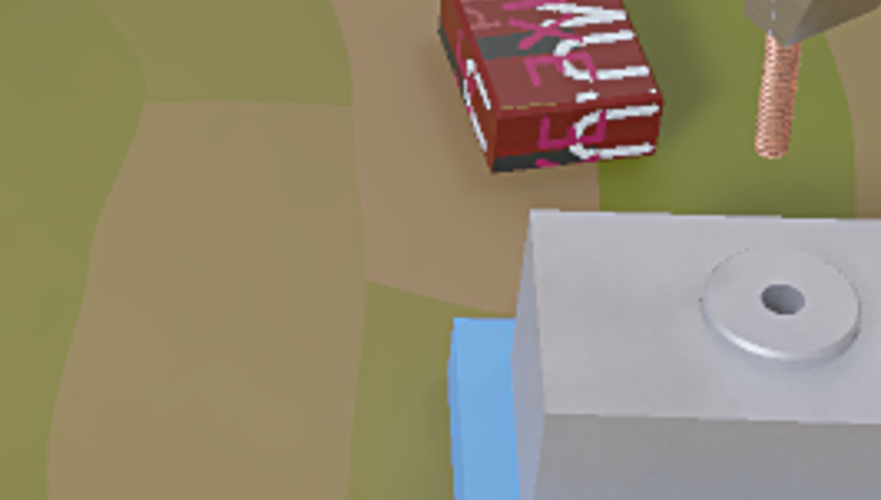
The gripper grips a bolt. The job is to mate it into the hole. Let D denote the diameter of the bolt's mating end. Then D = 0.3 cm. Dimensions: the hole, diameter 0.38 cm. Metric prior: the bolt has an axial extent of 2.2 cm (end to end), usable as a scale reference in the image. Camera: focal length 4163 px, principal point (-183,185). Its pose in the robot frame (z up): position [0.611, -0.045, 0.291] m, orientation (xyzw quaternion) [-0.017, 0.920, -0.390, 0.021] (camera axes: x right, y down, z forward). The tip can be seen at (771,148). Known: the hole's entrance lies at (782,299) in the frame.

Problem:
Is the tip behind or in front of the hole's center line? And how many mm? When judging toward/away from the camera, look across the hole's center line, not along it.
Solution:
6 mm behind

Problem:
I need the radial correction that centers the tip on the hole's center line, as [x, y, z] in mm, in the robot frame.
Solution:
[-1.7, 7.0, 0.0]

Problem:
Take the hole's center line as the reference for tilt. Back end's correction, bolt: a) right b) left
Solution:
a

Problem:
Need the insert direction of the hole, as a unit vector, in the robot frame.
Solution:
[0.00, 0.00, -1.00]

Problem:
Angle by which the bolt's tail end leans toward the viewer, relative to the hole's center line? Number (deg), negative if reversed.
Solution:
-3

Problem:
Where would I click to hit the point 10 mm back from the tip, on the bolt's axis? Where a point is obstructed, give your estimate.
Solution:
(782,58)

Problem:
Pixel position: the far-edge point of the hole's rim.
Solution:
(785,284)

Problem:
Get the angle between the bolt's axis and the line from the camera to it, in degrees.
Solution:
51

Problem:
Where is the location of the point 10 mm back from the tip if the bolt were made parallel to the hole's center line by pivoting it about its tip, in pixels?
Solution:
(787,63)

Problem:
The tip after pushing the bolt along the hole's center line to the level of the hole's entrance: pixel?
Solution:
(753,242)
